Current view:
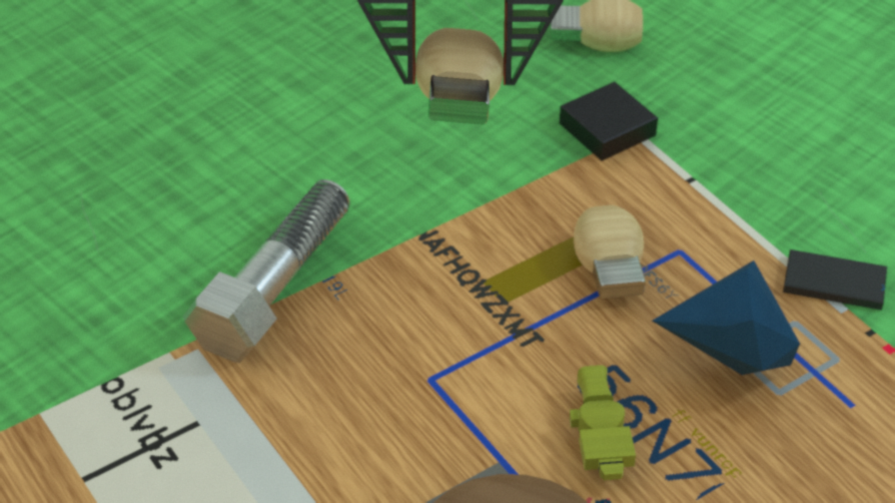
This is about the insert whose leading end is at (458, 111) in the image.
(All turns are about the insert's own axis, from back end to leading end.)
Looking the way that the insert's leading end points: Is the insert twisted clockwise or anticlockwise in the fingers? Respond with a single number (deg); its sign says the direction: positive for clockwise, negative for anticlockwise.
-5.0

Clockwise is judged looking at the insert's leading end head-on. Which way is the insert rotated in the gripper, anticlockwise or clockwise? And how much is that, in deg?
clockwise, 5.0 deg

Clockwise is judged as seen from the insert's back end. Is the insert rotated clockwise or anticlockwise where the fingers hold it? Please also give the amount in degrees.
anticlockwise, 5.0 deg
